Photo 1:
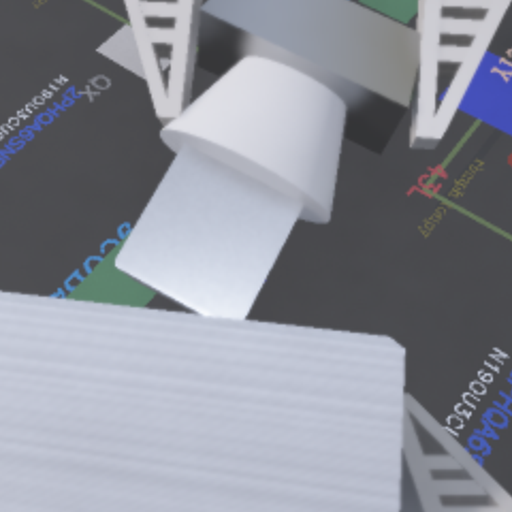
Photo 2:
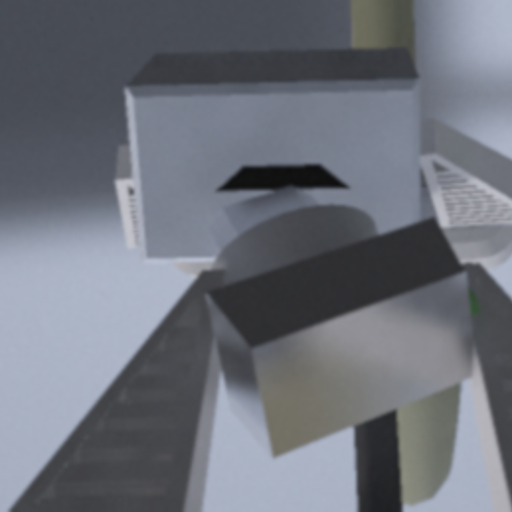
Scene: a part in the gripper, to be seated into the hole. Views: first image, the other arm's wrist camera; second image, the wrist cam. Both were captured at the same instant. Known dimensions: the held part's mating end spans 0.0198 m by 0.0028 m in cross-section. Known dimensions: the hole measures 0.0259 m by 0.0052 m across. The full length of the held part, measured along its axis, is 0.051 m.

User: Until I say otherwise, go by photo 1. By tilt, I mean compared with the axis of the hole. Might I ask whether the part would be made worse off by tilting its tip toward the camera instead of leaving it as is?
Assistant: No
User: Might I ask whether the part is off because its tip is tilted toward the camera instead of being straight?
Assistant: No
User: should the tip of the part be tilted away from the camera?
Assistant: no
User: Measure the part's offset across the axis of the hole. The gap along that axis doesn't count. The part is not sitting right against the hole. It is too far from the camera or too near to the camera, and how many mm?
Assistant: Too near to the camera, by 2 mm.
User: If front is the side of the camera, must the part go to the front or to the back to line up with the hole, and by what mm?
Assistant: To the back, 2 mm.
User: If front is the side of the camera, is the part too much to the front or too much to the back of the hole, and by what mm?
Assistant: Too much to the front, 2 mm.
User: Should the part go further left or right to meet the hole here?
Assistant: right
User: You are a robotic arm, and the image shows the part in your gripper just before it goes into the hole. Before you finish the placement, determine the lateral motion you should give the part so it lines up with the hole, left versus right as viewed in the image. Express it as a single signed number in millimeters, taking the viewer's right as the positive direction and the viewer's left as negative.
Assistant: +4 mm
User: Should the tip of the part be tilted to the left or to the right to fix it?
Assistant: The tip should be tilted to the right.
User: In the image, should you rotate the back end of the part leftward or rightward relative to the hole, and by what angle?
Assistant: Leftward, 21°
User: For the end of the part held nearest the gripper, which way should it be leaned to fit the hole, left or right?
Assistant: left
